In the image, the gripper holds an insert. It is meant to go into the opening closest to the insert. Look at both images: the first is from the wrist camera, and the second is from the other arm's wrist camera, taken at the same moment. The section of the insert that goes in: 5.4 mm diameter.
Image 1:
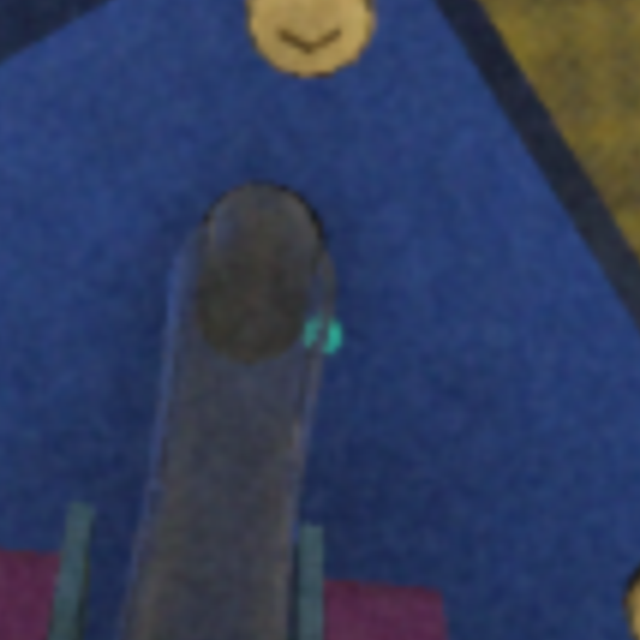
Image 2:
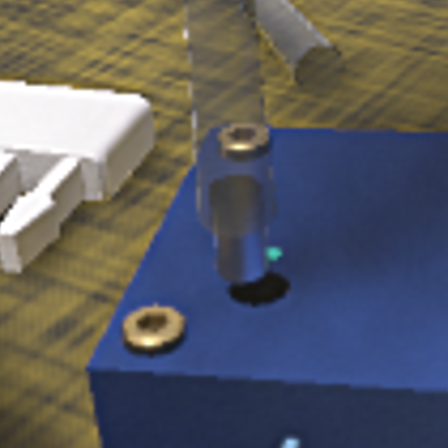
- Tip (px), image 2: (242, 268)
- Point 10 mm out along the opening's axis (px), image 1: (258, 320)
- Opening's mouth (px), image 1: (262, 240)
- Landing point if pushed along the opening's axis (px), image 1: (262, 205)
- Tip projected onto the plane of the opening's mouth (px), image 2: (246, 296)
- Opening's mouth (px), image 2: (259, 288)
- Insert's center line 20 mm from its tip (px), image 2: (227, 98)
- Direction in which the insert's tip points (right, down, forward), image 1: [0.13, -0.35, 0.93]
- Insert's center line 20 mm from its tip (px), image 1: (235, 406)
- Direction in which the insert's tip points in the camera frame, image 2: [0.03, 0.82, 0.57]
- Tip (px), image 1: (261, 232)
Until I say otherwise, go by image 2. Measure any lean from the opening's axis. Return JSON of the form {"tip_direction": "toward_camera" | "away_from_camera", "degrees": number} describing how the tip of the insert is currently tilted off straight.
{"tip_direction": "away_from_camera", "degrees": 2}
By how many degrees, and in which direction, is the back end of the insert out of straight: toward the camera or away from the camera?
2°, toward the camera
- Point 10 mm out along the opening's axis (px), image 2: (250, 207)
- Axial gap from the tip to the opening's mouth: 3.5 mm
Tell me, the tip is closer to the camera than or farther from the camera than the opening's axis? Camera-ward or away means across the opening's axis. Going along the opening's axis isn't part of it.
Closer
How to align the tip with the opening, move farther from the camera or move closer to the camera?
Farther
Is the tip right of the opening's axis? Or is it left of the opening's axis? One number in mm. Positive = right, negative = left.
-1.5
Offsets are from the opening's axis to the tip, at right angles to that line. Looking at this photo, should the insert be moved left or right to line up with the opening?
It should be moved right.
